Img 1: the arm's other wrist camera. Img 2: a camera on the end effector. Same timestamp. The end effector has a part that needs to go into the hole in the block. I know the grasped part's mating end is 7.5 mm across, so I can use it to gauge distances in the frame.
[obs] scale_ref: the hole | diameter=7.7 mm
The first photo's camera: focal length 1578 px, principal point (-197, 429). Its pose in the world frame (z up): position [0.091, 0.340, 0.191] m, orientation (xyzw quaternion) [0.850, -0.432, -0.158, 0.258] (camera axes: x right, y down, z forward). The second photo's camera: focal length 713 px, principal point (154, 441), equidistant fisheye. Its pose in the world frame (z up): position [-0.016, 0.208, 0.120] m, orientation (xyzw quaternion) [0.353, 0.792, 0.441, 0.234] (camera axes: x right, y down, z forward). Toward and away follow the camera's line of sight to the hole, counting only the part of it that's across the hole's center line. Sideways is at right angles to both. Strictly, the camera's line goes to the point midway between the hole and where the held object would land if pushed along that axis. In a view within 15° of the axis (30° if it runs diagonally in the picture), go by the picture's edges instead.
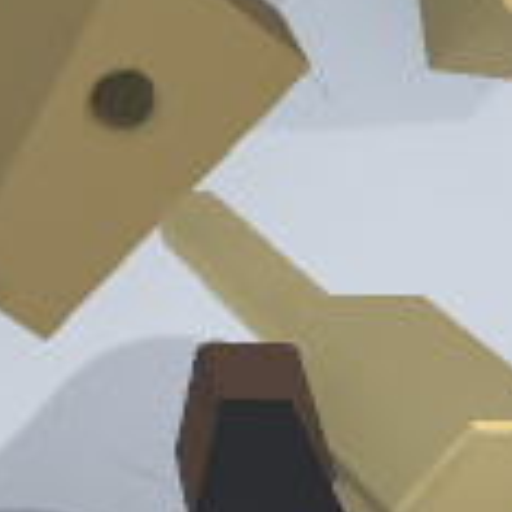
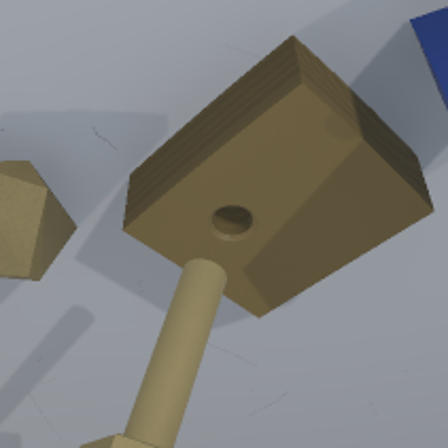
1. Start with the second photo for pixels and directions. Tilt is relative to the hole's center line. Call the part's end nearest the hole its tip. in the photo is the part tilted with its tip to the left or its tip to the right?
right
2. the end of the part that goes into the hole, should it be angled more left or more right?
left
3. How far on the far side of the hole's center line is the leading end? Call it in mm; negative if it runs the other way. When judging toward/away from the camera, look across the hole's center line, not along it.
-6.1
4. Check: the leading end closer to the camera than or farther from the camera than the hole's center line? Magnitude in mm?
Closer, 6.1 mm
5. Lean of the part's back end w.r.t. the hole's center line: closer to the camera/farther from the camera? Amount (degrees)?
Farther, 4°
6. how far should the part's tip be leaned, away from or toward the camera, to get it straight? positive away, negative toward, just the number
+4°
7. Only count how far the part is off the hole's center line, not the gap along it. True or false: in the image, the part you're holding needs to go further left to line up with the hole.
False
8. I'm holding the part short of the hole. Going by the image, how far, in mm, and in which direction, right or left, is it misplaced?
4.8 mm, left
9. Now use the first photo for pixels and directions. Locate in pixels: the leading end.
(192, 222)
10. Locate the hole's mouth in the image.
(123, 103)
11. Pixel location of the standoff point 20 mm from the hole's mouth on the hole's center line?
(146, 179)
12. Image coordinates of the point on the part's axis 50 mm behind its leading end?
(435, 452)
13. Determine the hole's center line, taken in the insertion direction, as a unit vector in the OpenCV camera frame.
[0.05, -0.58, 0.82]
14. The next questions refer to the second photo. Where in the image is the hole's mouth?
(232, 223)
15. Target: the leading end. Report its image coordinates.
(205, 274)
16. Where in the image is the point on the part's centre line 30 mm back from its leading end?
(152, 428)
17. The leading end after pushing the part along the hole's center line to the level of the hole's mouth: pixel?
(206, 199)
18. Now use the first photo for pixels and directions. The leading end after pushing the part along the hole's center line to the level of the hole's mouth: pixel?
(167, 146)
